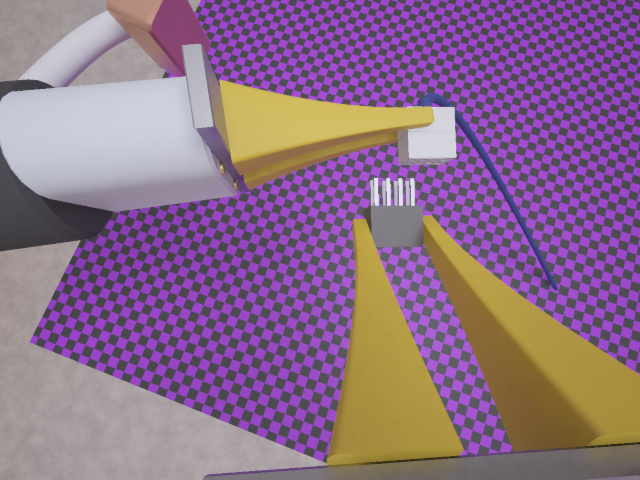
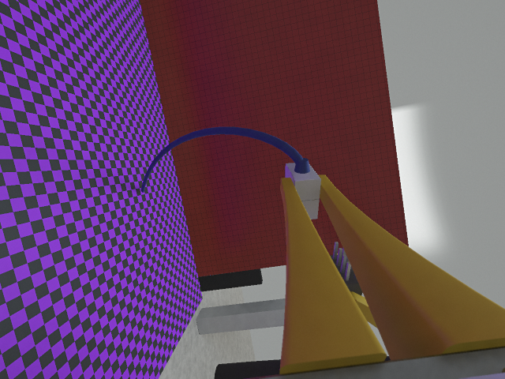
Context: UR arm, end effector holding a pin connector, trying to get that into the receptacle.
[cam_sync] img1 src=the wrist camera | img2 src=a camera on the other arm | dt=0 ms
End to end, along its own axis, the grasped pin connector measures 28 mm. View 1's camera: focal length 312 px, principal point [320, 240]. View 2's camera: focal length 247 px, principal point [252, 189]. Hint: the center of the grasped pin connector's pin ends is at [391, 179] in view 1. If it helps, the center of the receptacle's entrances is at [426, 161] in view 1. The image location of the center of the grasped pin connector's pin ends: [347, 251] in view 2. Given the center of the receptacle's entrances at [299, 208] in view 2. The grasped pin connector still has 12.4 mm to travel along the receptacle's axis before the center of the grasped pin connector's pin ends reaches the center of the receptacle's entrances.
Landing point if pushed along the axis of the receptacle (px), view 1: [390, 150]
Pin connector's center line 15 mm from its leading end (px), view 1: [392, 216]

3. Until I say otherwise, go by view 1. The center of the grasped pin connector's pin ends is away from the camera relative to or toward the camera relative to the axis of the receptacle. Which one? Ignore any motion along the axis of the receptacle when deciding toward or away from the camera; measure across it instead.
Toward

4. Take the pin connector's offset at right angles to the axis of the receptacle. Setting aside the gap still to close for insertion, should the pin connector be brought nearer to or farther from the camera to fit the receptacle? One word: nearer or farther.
farther

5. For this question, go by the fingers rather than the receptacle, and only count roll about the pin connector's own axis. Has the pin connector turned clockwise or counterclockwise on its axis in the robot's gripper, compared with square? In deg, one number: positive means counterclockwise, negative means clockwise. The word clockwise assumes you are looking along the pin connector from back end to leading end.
-5

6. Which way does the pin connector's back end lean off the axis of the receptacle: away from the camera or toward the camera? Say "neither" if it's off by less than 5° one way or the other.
neither
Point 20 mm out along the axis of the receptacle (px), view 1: [428, 203]

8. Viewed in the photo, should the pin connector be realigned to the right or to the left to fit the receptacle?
Right

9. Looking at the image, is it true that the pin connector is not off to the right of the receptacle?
Yes
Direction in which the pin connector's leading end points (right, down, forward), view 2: [-0.04, -0.89, -0.45]
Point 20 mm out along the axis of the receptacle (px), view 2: [298, 236]
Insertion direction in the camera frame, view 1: [-0.04, -1.00, 0.01]
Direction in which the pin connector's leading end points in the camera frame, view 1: [-0.02, -1.00, 0.01]
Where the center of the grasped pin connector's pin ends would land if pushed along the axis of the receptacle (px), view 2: [350, 232]

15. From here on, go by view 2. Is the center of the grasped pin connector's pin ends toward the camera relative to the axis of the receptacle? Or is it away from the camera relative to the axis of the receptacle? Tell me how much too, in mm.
15.6 mm toward

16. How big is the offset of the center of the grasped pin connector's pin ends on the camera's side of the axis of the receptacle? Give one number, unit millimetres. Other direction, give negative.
15.6

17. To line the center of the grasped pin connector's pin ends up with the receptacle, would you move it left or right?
Left
